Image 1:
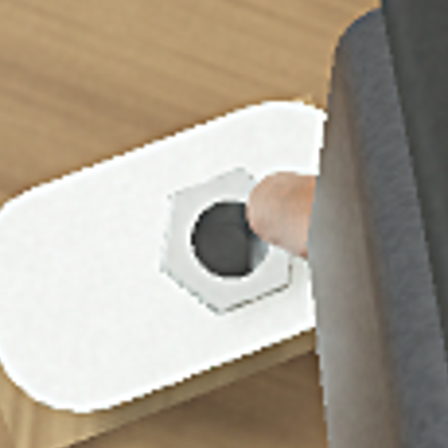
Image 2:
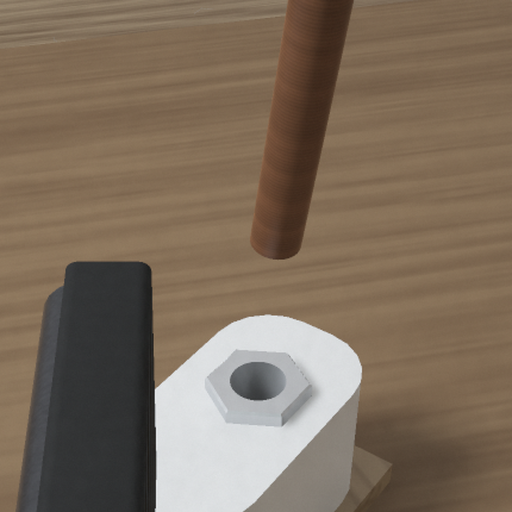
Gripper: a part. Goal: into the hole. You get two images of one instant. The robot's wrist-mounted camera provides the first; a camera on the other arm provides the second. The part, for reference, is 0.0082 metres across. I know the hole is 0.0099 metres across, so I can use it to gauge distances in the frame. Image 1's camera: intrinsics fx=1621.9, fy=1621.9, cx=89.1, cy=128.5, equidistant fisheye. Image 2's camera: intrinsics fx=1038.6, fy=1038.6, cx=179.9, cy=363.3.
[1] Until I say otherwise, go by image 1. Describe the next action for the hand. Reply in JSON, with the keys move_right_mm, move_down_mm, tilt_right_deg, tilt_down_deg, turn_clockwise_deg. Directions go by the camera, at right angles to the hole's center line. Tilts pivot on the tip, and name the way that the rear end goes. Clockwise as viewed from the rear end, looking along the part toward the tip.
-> {"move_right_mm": -2.9, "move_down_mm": -0.1, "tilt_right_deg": -1, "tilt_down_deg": -10, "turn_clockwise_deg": 0}
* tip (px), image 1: (284, 209)
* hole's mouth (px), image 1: (230, 239)
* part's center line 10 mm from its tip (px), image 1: (298, 212)
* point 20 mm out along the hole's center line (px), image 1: (248, 218)
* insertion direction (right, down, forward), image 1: [-0.01, 0.18, 0.98]
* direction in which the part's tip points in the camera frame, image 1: [-0.03, 0.01, 1.00]
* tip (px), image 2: (275, 241)
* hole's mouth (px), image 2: (258, 380)
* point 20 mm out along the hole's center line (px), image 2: (259, 291)
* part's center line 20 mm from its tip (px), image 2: (294, 140)
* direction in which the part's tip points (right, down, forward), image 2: [-0.06, 0.63, 0.77]
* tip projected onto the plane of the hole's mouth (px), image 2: (272, 374)
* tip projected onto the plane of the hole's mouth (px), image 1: (253, 240)
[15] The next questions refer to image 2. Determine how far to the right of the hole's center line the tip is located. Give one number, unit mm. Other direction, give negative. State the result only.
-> 2.4
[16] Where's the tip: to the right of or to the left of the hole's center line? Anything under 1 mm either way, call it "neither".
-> right
